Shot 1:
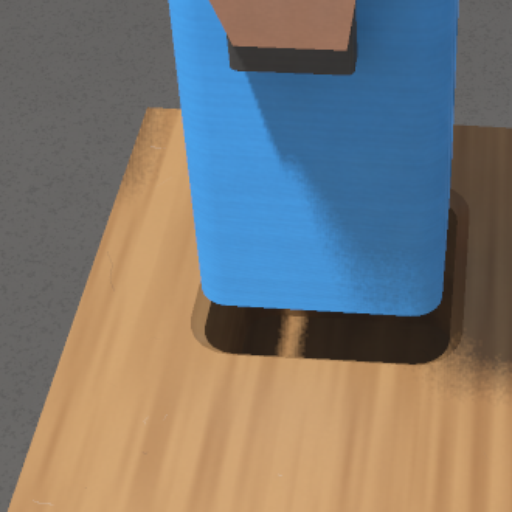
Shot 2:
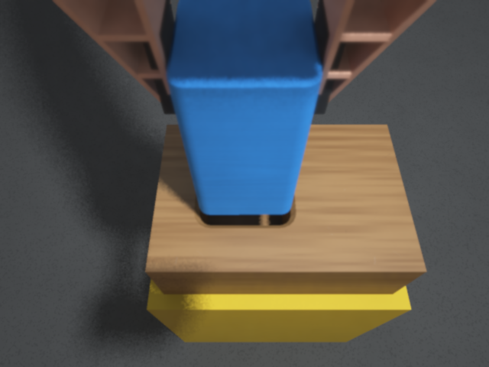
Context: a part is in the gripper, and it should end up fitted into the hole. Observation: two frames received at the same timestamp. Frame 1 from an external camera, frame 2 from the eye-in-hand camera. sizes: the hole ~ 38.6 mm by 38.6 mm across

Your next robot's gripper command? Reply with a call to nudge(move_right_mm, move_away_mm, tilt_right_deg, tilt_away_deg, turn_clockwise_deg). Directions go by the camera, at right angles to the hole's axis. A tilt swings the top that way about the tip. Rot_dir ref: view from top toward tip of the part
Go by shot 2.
nudge(0.0, 0.5, 0, 0, 0)
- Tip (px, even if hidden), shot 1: [332, 232]
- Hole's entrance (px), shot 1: [336, 263]
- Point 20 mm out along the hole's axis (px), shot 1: [333, 169]
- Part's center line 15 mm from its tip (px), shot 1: [330, 161]
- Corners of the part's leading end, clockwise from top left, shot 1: [241, 157], [446, 169], [434, 317], [204, 303]
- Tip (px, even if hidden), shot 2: [245, 176]
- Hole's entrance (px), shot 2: [245, 183]
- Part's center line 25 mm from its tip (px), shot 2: [244, 139]
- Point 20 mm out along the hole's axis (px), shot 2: [245, 156]
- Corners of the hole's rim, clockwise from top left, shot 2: [203, 147], [286, 147], [292, 223], [198, 223]
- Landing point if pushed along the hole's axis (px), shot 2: [245, 184]
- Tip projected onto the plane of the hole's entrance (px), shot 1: [333, 262]
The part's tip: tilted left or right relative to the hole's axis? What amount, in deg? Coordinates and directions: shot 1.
0 degrees
